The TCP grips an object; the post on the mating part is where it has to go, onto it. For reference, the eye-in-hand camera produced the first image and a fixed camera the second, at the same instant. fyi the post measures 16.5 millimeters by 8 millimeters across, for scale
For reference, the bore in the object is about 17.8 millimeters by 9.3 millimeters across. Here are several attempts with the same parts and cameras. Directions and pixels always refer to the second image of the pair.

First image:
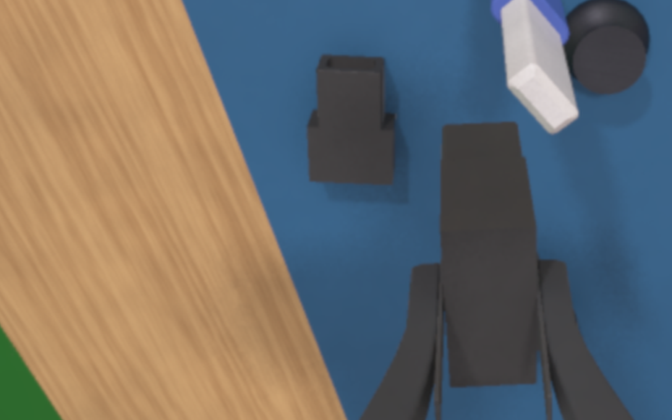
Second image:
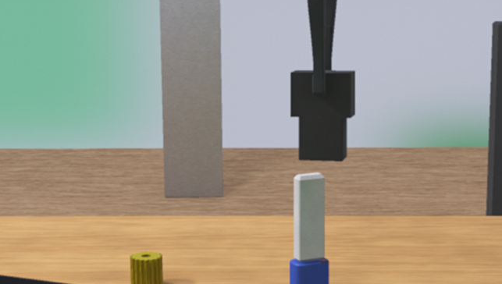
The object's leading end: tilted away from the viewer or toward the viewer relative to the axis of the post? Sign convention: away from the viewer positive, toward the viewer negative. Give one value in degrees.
-1

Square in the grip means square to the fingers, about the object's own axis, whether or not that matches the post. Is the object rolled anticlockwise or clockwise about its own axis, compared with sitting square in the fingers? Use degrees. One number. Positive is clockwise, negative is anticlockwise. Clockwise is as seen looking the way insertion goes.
0

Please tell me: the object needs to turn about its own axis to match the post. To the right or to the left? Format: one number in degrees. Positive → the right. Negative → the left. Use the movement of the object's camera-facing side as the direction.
38

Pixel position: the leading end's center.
[322, 158]

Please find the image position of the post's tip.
[309, 174]

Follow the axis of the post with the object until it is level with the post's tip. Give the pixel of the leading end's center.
[322, 180]

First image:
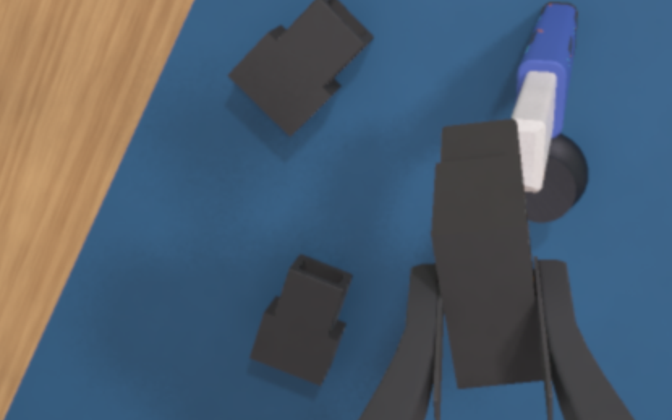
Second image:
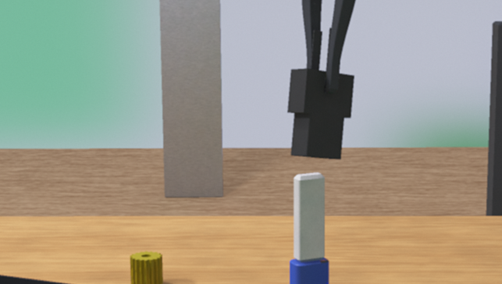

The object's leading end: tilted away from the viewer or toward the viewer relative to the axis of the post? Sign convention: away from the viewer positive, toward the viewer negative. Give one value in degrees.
-12

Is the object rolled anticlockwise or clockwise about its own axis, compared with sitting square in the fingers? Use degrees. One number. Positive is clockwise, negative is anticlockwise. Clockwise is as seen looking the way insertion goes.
-5

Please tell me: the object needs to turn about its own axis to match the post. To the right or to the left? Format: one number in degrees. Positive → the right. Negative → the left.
-9

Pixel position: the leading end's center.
[315, 157]

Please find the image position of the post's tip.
[309, 174]

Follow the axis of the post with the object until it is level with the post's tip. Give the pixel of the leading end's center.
[315, 176]

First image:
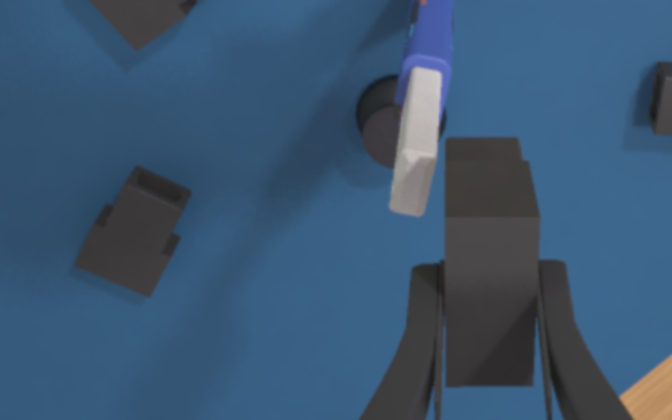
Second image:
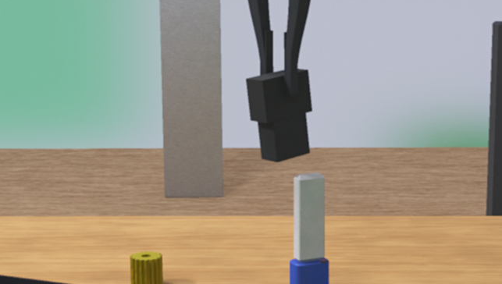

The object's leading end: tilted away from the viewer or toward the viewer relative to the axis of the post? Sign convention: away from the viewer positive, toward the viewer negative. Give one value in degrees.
3

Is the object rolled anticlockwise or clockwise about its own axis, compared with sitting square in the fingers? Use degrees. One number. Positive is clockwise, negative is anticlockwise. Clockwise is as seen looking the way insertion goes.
3

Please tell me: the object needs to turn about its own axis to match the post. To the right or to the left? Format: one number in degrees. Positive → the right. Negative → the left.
-12

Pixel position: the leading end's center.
[285, 156]

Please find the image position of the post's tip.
[309, 174]

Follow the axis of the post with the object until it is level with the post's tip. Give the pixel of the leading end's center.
[285, 171]
